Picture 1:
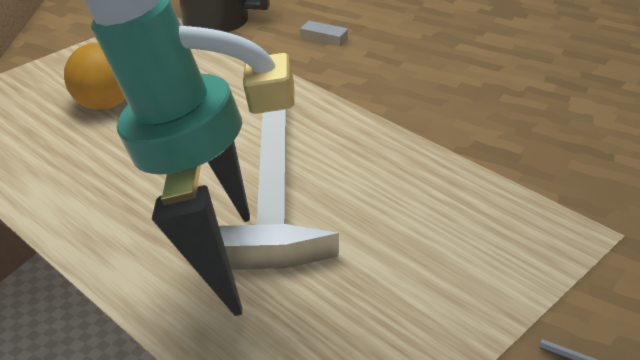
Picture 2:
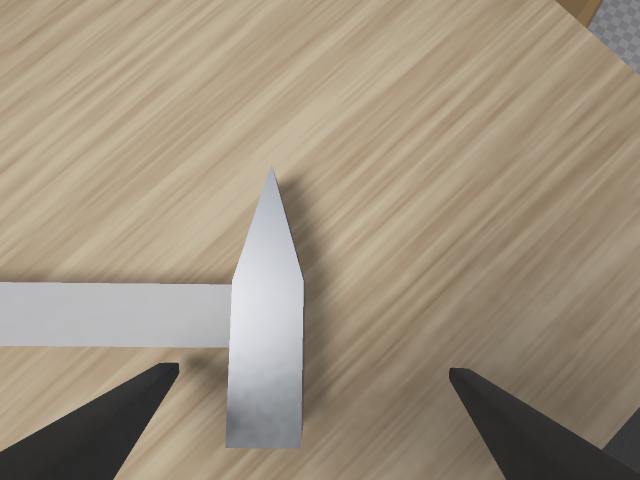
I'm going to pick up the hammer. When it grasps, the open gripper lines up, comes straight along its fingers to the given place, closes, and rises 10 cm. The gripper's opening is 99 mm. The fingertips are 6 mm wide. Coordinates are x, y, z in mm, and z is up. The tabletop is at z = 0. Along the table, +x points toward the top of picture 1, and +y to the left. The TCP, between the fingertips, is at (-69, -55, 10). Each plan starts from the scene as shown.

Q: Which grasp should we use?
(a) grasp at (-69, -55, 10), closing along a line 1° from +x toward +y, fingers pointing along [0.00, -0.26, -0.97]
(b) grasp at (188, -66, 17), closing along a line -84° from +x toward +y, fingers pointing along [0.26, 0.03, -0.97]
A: (a)

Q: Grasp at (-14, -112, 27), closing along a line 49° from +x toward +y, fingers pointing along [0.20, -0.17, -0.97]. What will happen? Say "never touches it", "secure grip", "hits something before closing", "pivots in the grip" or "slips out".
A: never touches it

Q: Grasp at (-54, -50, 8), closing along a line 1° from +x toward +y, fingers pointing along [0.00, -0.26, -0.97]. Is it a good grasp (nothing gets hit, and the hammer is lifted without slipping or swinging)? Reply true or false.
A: true

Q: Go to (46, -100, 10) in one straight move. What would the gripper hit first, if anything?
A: The hammer
